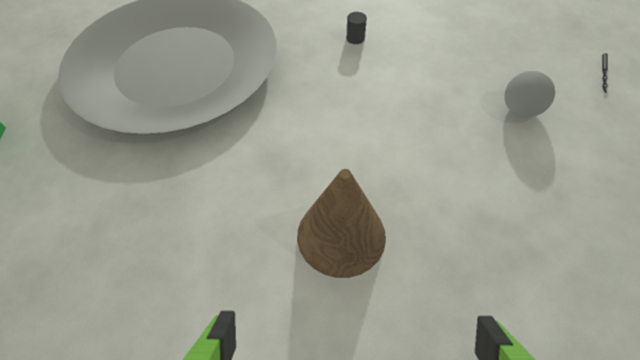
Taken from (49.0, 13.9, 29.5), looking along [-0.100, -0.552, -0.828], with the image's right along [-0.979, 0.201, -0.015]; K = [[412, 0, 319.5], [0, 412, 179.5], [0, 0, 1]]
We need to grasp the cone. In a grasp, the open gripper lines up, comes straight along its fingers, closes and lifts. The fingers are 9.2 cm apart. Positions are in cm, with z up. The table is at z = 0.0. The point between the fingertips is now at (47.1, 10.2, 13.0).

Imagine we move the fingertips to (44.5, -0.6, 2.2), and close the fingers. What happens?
It's held firmly, and lifts cleanly.
